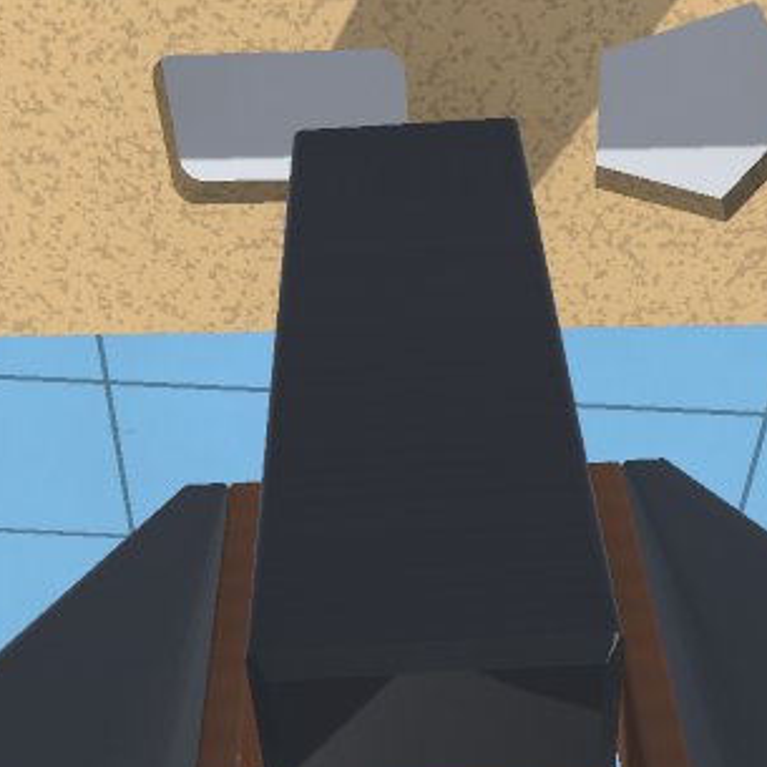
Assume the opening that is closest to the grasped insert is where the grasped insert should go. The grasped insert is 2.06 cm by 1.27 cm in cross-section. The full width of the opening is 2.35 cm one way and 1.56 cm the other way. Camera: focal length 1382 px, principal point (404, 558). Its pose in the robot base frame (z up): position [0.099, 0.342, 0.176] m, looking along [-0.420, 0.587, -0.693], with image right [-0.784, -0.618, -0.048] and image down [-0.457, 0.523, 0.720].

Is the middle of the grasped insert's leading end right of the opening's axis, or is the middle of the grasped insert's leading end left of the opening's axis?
right

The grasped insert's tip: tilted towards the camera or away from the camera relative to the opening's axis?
away

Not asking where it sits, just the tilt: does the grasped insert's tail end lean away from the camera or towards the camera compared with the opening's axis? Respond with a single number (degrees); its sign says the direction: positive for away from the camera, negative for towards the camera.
-6

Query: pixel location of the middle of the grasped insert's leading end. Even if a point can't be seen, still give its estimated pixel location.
(408, 183)

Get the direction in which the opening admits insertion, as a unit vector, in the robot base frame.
[0.00, 0.00, -1.00]

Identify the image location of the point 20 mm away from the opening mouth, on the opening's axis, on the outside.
(259, 249)

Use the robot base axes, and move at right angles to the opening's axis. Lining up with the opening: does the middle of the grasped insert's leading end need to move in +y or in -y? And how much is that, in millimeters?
+y, 5.0 mm

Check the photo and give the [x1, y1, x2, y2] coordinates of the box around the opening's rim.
[147, 47, 412, 204]

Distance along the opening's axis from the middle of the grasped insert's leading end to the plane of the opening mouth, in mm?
3.8 mm

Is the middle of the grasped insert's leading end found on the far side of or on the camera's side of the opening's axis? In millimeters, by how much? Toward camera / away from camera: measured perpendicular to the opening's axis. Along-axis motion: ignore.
far side, 1.0 mm

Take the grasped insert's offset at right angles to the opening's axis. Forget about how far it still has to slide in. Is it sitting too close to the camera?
No

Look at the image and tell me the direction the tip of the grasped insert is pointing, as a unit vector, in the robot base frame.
[0.00, 0.12, -0.99]

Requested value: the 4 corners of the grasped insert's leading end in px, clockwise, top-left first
(304, 135), (506, 123), (507, 228), (315, 239)

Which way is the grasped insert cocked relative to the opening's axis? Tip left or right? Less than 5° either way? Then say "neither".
neither

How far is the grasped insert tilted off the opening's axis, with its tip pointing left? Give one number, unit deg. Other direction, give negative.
3

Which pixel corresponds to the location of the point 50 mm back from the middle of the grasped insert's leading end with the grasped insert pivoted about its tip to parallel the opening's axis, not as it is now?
(375, 566)

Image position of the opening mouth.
(284, 130)

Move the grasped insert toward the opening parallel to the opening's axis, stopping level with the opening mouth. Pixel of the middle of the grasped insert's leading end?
(410, 162)
